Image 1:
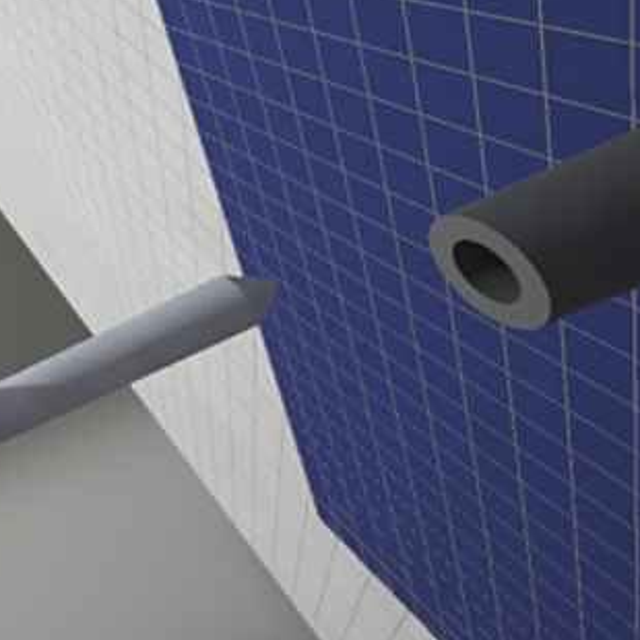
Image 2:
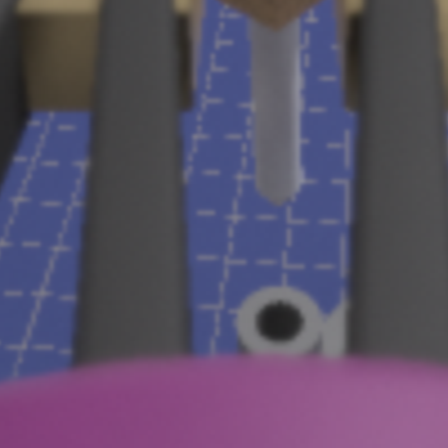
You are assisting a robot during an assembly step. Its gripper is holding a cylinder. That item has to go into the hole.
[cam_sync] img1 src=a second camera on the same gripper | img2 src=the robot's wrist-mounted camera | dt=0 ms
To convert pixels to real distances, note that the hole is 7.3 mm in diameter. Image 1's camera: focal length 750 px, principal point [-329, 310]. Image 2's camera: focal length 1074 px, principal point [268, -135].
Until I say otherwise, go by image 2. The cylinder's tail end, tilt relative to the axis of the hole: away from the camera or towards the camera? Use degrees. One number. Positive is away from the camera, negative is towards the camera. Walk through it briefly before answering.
Tip at [278, 202]
30 mm back along its center line: [274, 46]
If it were straight, that would be at [279, 47]
The difference has a component of 0.3 px away from the camera
At about 4.51 px/mm, that's 0.3 / 4.51 = 0.1 mm
Its tail end leans asin(0.1 / 30) = 0° that way
=> 0
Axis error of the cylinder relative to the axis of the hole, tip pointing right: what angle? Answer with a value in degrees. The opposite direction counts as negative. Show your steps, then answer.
Tip at [278, 202]
30 mm back along its center line: [274, 46]
If it were straight, that would be at [279, 47]
The difference has a component of 4.8 px left
At about 7.16 px/mm, that's 4.8 / 7.16 = 0.7 mm
Its tail end leans asin(0.7 / 30) = 1° that way, so its tip points right
=> 1
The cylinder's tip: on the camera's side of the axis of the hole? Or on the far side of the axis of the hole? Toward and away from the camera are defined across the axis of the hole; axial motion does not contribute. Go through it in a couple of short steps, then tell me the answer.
Image 2: tip at [278, 202], hole at [279, 321]
Image 1: tip at [274, 283], hole at [485, 271]
Let g be the gap along the axis, d the offset away from image 2's camera, and s the offset to the right in image 2
s ≈ -0.2 mm
In image 2 it looks 16.7 mm out along the axis: 0.62 g + 0.79 d = 16.7
In image 1 it looks 14.7 mm out along the axis: 0.9 g + 0.31 d - 0.3 s = 14.7
Solving: g = 12.3 mm, d = 11.5 mm
=> far side
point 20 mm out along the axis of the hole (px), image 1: [269, 364]
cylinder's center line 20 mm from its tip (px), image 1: [105, 363]
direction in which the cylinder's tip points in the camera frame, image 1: [0.82, -0.49, -0.30]
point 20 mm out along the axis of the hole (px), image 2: [280, 225]
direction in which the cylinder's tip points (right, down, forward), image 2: [0.02, 0.88, 0.48]
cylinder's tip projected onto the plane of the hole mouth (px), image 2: [278, 258]
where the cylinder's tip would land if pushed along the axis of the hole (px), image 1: [390, 230]
